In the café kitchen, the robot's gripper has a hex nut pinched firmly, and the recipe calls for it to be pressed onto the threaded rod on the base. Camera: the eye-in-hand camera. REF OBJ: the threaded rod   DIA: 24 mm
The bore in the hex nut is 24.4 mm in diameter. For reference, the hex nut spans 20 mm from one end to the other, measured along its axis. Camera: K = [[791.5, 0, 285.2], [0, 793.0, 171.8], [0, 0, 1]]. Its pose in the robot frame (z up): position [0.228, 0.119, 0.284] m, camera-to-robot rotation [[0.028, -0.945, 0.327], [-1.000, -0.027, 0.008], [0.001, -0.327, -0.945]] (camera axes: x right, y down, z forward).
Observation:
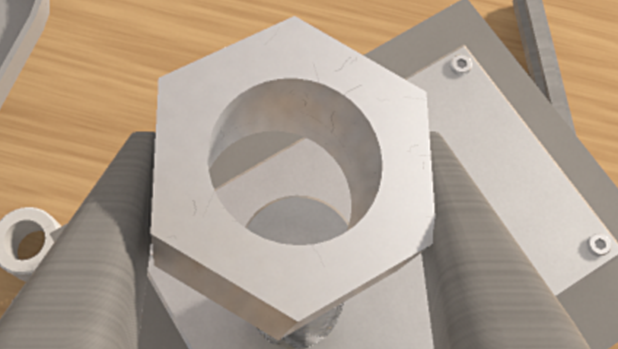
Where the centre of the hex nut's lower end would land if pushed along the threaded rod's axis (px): (278, 238)
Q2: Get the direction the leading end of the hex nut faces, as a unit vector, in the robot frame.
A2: [0.00, 0.13, -0.99]
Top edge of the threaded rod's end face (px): (298, 197)
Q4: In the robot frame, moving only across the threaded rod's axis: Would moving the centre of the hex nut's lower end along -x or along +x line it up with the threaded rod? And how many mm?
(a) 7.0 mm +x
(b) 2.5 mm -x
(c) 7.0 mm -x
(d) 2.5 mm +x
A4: b
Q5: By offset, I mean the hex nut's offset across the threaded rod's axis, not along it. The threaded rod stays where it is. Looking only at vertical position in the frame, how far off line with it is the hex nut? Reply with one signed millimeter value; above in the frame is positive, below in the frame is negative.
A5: +2.6 mm
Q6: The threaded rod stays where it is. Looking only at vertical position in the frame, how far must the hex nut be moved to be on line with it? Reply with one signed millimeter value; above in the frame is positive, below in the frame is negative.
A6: -2.6 mm
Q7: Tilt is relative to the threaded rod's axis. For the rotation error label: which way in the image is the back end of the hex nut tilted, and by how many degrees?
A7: Right, 7.7°
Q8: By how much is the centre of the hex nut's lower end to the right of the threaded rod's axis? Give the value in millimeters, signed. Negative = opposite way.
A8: -3.8
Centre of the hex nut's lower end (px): (277, 201)
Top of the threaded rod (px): (298, 252)
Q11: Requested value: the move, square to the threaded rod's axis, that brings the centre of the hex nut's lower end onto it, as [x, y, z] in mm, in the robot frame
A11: [-2.5, -3.8, 0.0]
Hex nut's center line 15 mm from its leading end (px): (290, 171)
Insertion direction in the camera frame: [0.00, 0.33, 0.94]
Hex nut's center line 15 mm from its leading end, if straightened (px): (276, 170)
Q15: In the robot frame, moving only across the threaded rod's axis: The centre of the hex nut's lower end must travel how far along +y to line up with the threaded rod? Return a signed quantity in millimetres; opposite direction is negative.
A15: -3.8
